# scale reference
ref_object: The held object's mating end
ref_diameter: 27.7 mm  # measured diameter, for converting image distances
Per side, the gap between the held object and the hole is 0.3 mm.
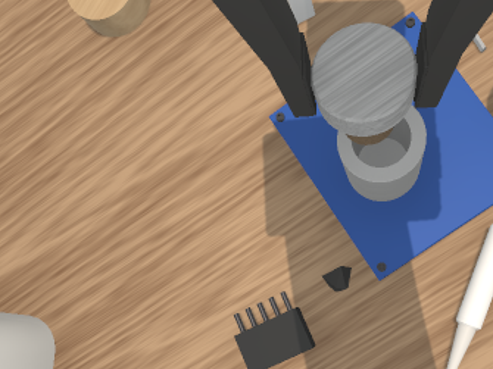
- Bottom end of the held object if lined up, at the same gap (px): [380, 130]
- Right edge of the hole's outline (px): [411, 133]
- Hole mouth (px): [381, 138]
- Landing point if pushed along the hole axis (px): [369, 127]
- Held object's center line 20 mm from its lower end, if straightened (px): [364, 93]
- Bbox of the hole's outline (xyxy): [351, 108, 411, 167]
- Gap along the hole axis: 8.0 mm
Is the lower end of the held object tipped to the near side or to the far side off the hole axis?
Near side
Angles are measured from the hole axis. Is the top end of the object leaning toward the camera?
No
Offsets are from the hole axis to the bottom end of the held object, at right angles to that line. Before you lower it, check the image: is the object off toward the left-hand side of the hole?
Yes
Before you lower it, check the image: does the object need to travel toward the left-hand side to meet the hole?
No
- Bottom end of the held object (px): [368, 119]
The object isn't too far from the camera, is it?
Yes, it is.
